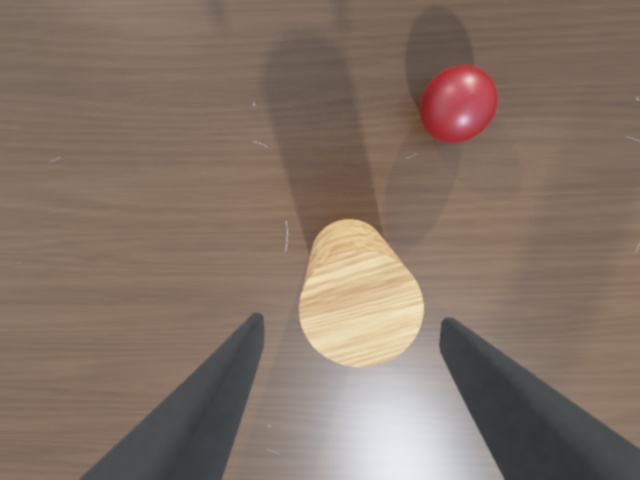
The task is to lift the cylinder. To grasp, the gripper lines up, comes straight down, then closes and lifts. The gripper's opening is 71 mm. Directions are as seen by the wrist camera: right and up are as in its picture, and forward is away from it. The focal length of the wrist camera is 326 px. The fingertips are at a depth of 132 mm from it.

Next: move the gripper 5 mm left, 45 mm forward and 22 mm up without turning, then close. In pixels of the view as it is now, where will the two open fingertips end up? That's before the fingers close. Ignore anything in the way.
(268, 266) and (399, 269)

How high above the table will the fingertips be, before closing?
78 mm

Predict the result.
A finger hits the cylinder on the way in.

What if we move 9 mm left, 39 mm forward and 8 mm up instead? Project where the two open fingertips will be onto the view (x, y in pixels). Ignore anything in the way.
(259, 293) and (394, 296)

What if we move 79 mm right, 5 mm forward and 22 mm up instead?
(452, 275) and (624, 278)

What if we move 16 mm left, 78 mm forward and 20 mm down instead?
(260, 327) and (371, 330)

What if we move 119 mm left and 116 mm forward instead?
(134, 287) and (226, 289)

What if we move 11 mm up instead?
(264, 301) and (440, 305)

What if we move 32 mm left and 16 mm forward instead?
(201, 319) and (356, 323)

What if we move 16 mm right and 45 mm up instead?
(303, 219) and (479, 222)
